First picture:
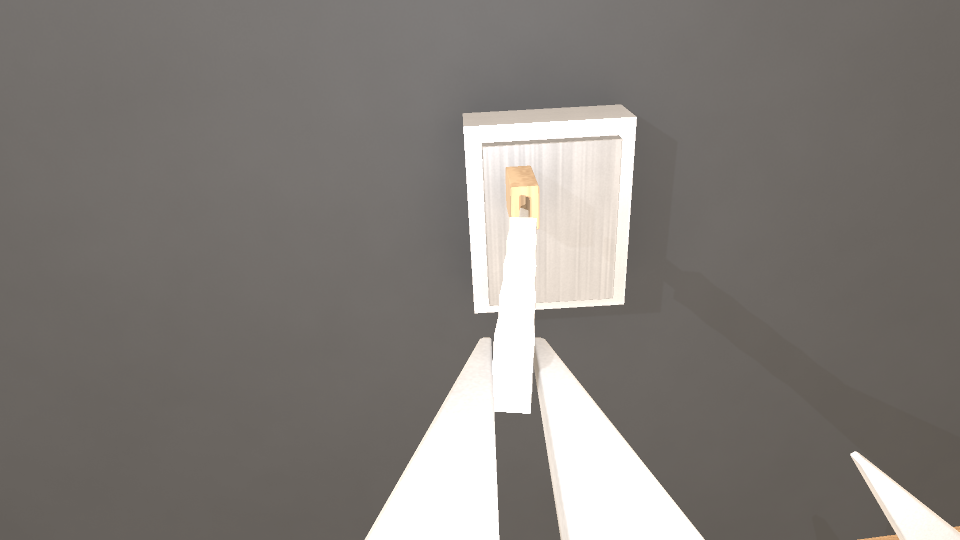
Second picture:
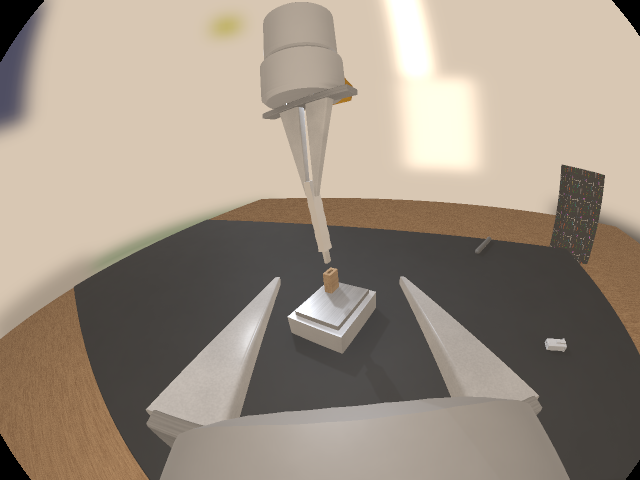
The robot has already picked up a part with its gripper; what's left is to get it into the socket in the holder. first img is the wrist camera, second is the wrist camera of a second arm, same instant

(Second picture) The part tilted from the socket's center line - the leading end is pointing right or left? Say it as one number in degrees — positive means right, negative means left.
6
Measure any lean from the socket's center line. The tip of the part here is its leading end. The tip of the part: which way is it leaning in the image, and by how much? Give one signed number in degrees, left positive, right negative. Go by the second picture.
-6°
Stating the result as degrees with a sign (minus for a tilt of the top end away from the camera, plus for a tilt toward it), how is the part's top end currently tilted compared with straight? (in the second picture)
-5°
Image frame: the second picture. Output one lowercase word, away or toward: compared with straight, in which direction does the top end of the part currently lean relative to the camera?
away
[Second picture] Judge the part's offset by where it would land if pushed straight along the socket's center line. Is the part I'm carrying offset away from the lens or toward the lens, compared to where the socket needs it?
It's offset away from the lens.
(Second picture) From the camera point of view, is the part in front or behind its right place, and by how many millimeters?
Behind, 1 mm
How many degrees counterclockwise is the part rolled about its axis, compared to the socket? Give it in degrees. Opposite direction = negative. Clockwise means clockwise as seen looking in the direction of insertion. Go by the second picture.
-3
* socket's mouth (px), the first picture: (525,209)
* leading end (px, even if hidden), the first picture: (523,219)
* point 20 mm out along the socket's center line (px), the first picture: (532,232)
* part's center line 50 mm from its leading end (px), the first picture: (518,295)
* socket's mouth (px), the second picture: (330,271)
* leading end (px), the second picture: (328,262)
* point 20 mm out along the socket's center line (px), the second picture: (328,254)
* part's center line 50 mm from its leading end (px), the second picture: (318,216)
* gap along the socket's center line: 10 mm
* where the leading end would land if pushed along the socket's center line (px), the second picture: (329,270)
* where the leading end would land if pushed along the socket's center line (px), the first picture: (520,208)
